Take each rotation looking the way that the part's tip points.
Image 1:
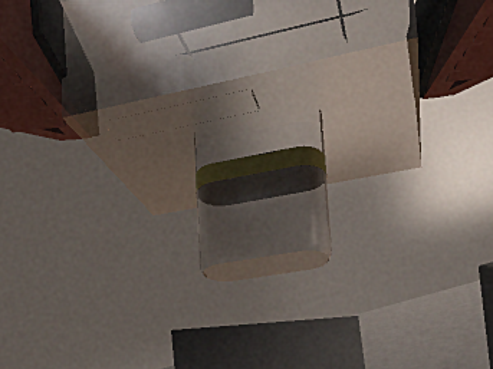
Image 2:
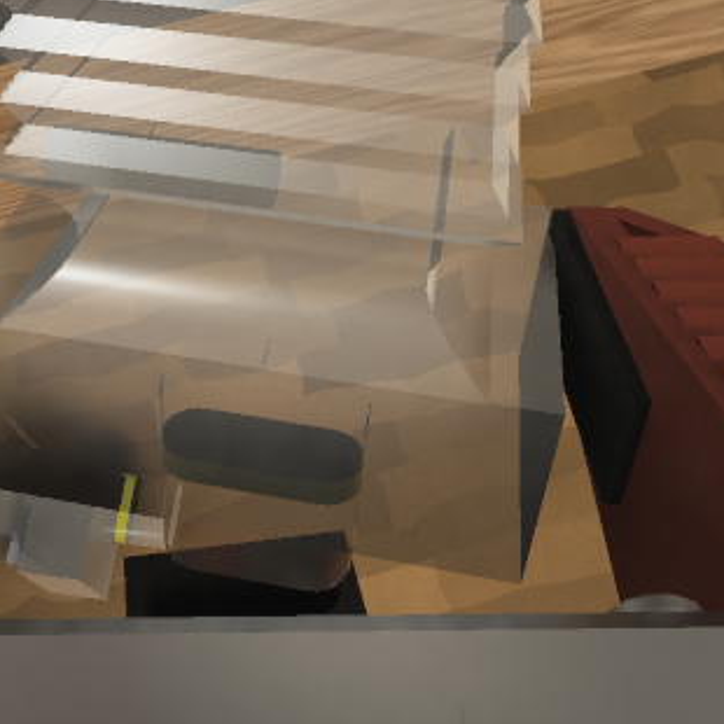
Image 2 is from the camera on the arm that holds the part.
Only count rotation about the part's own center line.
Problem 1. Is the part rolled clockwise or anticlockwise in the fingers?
Clockwise
